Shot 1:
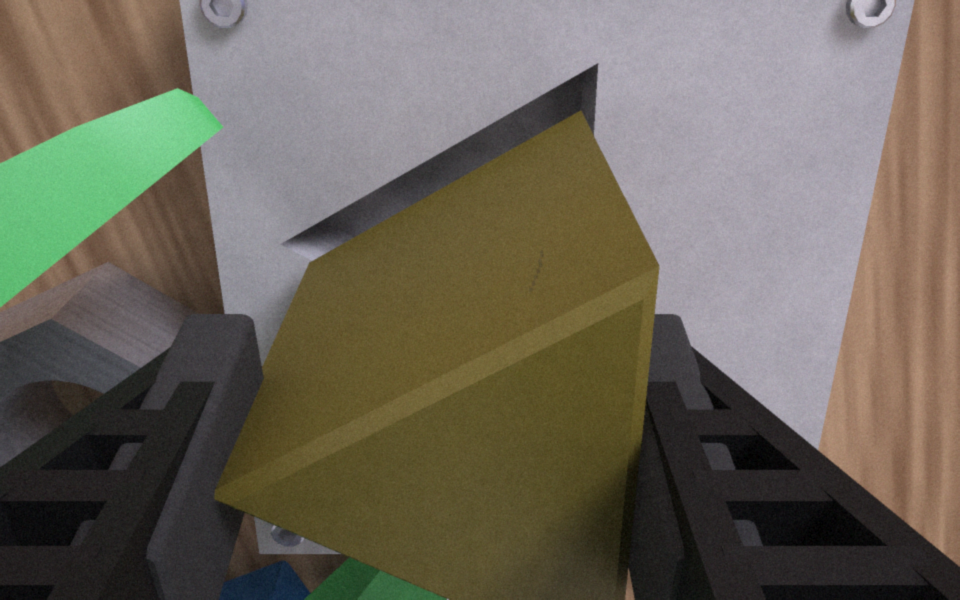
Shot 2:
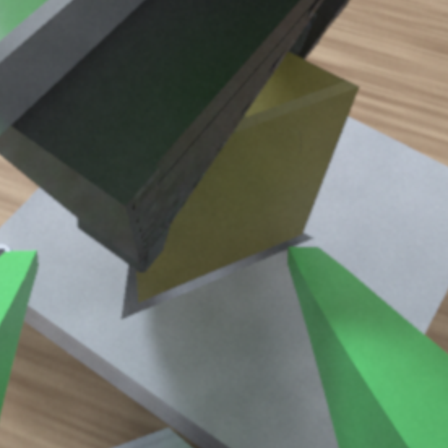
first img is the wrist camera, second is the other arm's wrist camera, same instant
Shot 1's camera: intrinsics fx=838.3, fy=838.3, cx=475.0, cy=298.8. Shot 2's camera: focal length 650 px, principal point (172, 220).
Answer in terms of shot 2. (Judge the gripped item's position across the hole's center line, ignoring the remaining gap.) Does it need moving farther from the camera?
Yes.

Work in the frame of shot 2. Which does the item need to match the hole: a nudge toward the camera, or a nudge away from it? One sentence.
It needs a nudge away from the camera.

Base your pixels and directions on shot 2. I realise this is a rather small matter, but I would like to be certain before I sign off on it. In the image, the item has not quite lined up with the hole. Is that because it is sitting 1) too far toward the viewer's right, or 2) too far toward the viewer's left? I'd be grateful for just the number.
1

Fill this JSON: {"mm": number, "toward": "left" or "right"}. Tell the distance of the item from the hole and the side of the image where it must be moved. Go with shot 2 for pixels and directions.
{"mm": 1.3, "toward": "left"}

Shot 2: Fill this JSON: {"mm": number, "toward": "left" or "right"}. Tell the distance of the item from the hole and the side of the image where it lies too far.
{"mm": 1.3, "toward": "right"}
